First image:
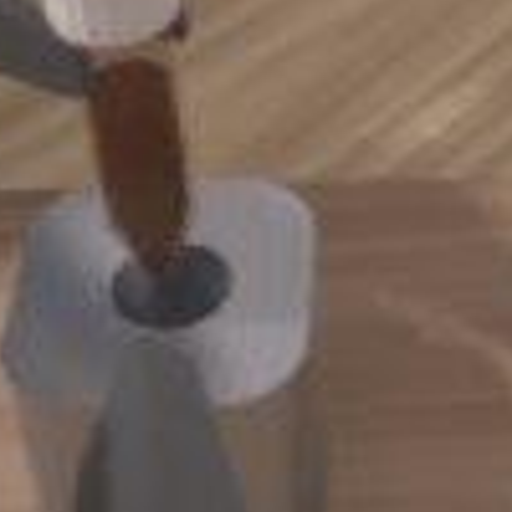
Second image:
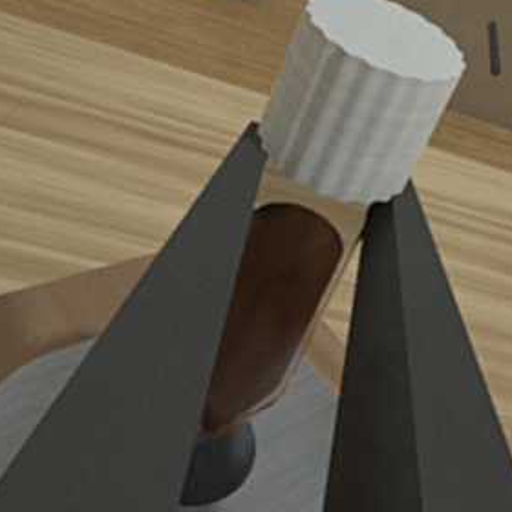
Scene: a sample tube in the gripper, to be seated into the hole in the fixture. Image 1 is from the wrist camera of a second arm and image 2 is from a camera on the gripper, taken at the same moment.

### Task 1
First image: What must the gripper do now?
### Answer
It's lined up and straight, so push it straight in.
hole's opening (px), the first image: (171, 285)
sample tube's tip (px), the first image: (159, 274)
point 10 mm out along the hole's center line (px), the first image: (161, 225)
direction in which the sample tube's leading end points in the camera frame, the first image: [0.11, 0.78, 0.61]
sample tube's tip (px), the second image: (210, 427)
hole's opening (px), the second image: (190, 440)
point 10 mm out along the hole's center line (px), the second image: (215, 382)
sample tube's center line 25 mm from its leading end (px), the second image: (281, 268)
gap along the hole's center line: 2.9 mm
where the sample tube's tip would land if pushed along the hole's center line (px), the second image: (203, 443)
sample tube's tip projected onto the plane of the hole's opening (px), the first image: (162, 291)
